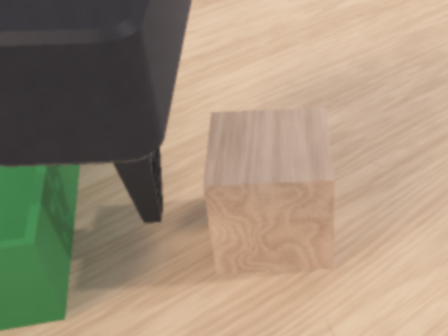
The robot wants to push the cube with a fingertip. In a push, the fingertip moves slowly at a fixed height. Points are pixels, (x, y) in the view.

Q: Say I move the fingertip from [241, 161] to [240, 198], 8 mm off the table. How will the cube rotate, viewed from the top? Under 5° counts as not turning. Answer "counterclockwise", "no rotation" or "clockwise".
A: counterclockwise

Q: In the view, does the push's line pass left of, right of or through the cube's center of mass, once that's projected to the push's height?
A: Left of it
